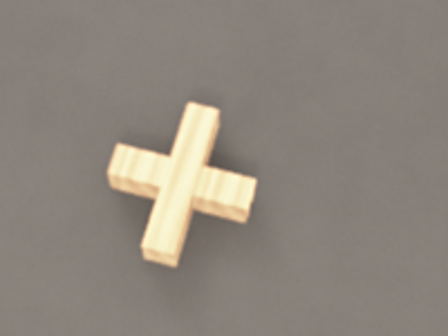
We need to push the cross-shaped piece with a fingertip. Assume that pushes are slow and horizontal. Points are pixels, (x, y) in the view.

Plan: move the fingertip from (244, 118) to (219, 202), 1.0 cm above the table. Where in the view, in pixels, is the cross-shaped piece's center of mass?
(182, 183)

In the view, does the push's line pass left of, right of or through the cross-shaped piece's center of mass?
Right of it

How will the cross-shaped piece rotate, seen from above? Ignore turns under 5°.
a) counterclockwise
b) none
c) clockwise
c
